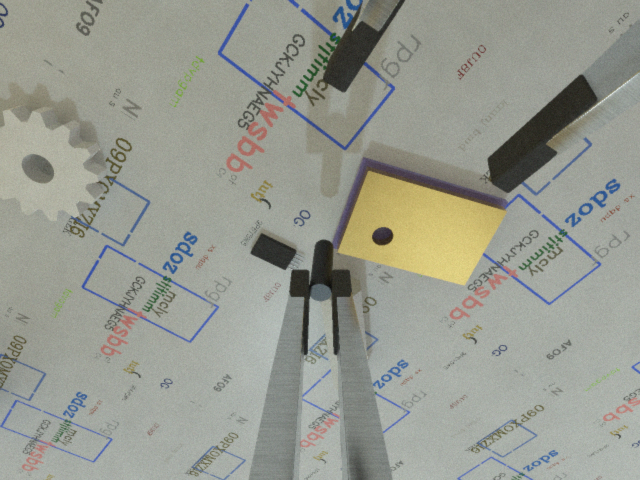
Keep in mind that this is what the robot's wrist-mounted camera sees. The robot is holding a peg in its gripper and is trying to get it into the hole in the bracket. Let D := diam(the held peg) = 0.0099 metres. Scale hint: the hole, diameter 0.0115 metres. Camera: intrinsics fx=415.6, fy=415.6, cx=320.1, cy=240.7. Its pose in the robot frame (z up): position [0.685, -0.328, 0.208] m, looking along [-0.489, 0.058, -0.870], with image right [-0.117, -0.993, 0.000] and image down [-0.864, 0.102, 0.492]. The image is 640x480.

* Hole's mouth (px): [382, 236]
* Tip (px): [324, 247]
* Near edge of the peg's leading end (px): [322, 239]
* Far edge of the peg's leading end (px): [325, 255]
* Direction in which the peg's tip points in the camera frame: [0.06, -0.55, 0.84]
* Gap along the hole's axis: 11.8 mm
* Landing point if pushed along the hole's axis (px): [323, 236]
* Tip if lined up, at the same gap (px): [385, 247]
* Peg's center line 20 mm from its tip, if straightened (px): [324, 269]
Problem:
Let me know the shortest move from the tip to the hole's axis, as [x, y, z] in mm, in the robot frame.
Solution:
[-3.6, -31.4, 0.0]
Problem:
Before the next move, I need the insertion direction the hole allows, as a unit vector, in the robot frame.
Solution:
[0.00, 0.00, -1.00]
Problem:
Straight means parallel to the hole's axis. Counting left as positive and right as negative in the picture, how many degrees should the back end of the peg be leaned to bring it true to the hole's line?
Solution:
-4°
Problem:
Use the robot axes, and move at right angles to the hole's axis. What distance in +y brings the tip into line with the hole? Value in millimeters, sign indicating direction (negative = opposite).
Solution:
-31.4
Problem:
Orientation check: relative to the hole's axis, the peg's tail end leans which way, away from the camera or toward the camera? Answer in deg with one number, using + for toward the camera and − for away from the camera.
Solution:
-3
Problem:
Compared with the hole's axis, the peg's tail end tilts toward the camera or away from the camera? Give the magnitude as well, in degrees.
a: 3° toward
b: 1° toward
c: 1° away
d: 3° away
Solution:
d
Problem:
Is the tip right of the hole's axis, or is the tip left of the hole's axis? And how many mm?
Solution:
31.2 mm left
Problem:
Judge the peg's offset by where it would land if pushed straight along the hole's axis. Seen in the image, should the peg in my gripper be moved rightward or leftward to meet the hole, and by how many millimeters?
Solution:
Rightward, 31.2 mm
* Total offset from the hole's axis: 31.6 mm
